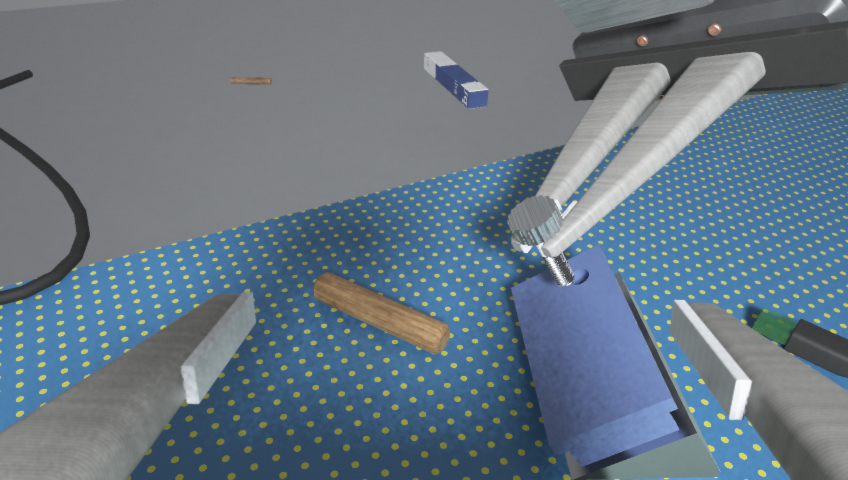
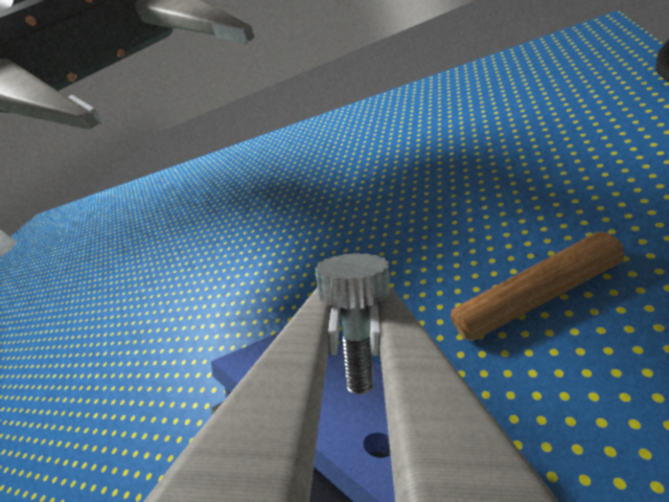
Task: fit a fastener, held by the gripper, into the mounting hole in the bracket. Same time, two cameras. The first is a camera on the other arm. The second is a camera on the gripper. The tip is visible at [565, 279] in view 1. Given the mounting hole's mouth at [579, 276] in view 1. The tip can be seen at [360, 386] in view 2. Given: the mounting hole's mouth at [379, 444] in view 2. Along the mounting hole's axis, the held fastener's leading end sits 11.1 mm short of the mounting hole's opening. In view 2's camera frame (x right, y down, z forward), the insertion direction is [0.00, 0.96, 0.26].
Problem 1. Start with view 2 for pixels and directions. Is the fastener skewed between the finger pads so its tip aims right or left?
right
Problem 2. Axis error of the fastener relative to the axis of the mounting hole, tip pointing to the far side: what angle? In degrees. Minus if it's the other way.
3
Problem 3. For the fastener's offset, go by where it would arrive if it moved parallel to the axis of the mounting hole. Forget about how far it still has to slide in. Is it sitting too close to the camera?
No
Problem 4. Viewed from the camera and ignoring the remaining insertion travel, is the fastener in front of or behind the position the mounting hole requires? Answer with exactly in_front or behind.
behind
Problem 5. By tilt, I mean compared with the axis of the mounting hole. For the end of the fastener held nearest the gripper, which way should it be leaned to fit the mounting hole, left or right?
right
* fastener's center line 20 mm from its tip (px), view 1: [548, 246]
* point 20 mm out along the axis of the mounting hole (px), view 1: [559, 245]
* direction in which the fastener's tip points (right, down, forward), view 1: [0.47, 0.69, 0.55]
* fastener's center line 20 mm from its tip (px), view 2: [356, 325]
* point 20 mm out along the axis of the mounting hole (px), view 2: [381, 381]
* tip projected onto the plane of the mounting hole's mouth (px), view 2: [359, 418]
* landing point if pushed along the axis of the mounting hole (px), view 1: [576, 296]
